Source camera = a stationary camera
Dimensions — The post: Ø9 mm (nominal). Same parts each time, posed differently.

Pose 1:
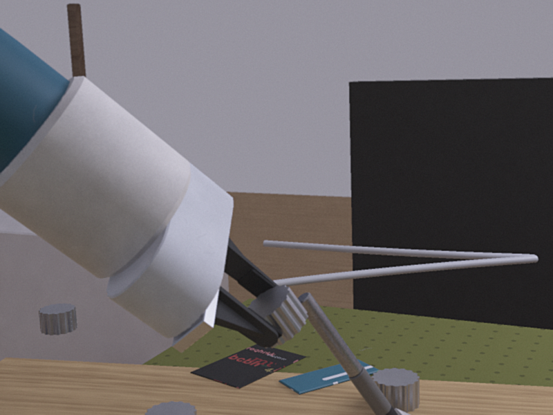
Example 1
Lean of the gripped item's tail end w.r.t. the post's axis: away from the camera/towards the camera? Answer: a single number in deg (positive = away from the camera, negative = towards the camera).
-2
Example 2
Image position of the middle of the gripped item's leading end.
(284, 328)
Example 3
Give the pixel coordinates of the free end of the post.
(302, 297)
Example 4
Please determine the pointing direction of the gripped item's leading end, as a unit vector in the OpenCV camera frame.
[0.55, 0.78, 0.32]

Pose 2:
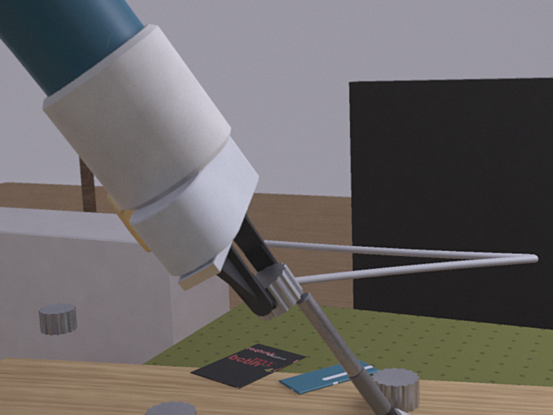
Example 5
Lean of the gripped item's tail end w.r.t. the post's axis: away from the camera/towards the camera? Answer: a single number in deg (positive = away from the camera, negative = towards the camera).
1
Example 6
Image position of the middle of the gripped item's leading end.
(280, 303)
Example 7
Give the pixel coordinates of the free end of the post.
(302, 297)
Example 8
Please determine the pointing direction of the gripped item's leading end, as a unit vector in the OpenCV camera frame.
[0.54, 0.80, 0.27]

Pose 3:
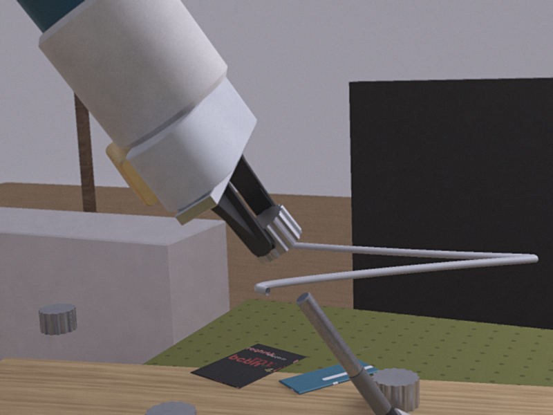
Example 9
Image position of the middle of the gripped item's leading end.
(280, 245)
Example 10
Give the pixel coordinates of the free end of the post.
(302, 297)
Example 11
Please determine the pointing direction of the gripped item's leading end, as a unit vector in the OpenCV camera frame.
[0.60, 0.75, 0.27]
